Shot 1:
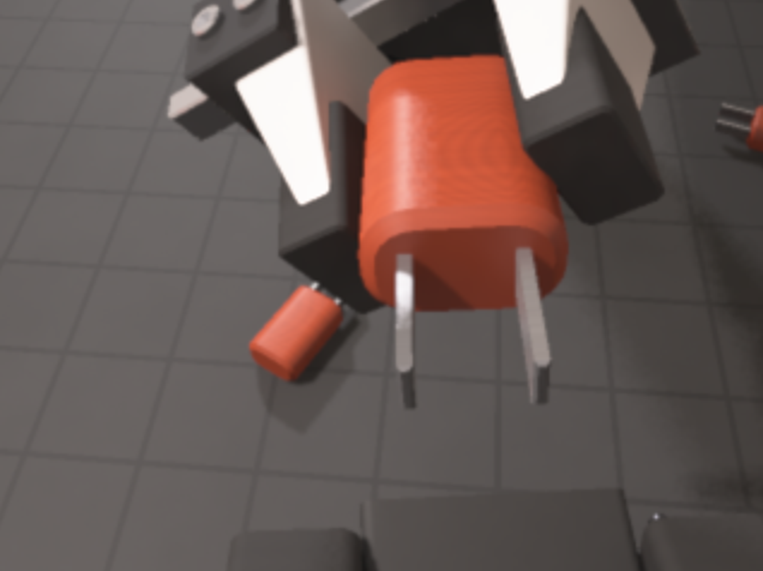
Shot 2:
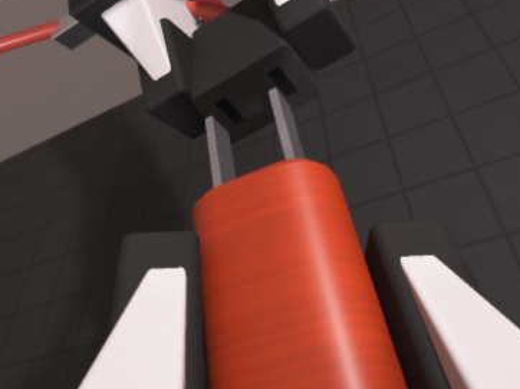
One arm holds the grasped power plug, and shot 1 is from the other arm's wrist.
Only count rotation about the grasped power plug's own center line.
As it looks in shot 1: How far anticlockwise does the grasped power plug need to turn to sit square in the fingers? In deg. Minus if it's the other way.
28
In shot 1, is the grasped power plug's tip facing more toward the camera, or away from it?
toward
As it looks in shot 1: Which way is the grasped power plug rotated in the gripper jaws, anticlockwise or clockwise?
clockwise
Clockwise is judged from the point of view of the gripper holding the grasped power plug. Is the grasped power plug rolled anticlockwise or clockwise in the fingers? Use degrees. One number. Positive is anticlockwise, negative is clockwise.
28
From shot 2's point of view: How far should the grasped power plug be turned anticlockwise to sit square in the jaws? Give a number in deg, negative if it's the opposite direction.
-28
